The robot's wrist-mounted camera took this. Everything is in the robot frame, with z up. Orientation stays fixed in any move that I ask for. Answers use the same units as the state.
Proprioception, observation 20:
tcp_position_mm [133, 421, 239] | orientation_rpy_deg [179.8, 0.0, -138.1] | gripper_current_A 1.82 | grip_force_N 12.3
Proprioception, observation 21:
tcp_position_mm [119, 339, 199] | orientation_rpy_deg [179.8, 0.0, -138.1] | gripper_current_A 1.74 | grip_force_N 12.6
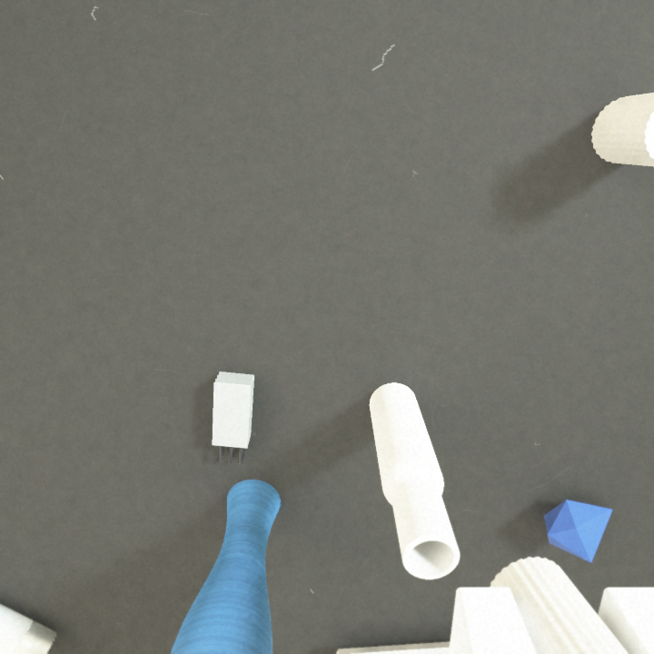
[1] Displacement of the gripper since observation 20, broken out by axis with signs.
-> [-14, -82, -40]
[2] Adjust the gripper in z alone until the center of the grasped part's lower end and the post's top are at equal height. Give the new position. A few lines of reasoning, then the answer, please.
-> Now at [119, 339, 199]
Move by [0, 0, -5]
x: 119 + 0 = 119
y: 339 + 0 = 339
z: 199 - 5 = 194
Answer: [119, 339, 194]
